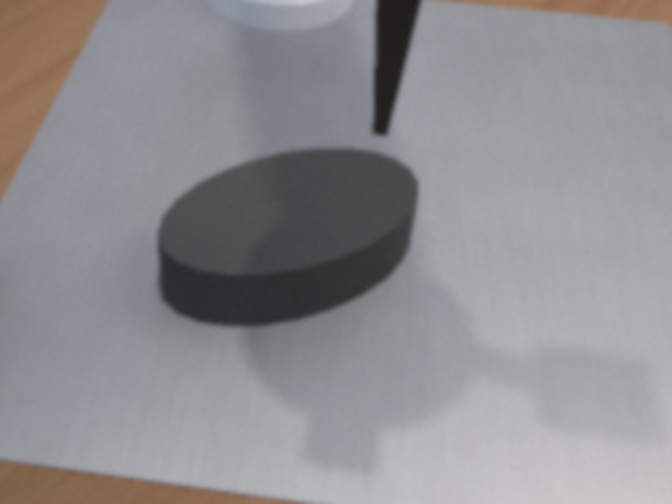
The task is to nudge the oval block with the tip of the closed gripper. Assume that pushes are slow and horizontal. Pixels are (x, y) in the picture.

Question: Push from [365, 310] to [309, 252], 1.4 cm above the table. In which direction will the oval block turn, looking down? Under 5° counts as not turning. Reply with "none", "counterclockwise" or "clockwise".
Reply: none
